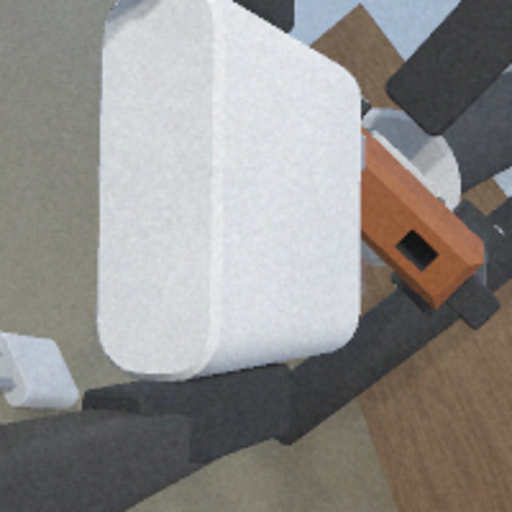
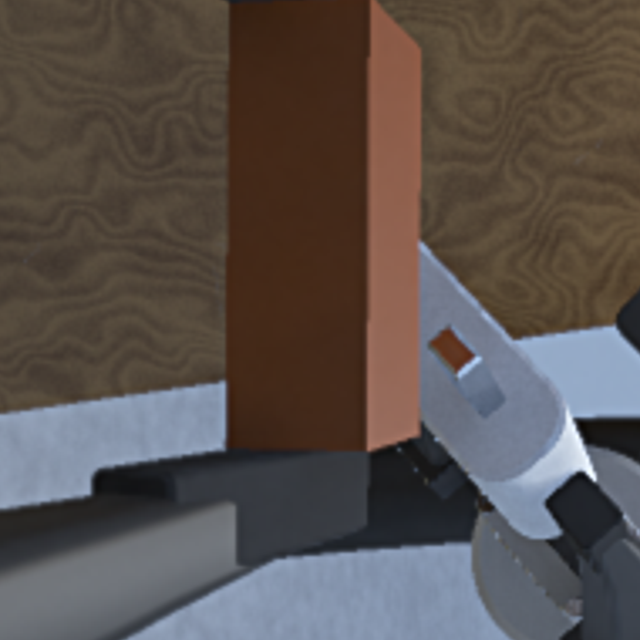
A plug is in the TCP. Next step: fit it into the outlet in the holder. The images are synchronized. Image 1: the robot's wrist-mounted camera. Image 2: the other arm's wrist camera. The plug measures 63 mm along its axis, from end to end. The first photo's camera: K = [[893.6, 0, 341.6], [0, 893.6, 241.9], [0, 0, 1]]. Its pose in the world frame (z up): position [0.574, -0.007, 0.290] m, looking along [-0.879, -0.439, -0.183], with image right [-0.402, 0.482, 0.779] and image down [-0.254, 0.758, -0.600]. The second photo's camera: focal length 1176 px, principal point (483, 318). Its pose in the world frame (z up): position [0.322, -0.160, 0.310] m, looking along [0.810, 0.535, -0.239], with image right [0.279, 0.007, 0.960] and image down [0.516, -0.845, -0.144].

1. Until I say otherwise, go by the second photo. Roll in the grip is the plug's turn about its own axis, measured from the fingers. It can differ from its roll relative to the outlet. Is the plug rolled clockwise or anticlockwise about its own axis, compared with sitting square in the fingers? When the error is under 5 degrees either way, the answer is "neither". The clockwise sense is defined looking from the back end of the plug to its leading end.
neither

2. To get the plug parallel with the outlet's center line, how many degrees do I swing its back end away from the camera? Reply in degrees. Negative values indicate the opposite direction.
5

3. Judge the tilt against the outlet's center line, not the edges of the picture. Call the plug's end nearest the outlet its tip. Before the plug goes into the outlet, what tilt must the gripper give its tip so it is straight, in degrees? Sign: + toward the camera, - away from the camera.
+5°

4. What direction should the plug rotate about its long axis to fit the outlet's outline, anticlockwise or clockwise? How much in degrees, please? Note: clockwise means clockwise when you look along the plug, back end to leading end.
anticlockwise, 44 degrees
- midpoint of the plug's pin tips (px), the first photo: (355, 215)
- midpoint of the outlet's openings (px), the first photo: (376, 211)
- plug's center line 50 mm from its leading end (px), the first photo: (213, 188)
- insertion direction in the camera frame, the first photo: [0.15, -0.20, 0.97]
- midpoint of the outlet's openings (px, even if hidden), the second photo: (361, 256)
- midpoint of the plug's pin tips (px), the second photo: (397, 288)
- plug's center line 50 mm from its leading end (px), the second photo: (474, 403)
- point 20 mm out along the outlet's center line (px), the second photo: (407, 268)
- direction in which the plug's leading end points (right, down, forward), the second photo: [-0.18, -0.35, -0.92]
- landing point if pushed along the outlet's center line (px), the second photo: (361, 281)
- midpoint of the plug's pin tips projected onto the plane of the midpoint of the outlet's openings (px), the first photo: (365, 201)

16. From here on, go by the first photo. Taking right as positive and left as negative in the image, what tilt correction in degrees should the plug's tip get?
-14°

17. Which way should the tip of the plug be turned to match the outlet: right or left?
Left
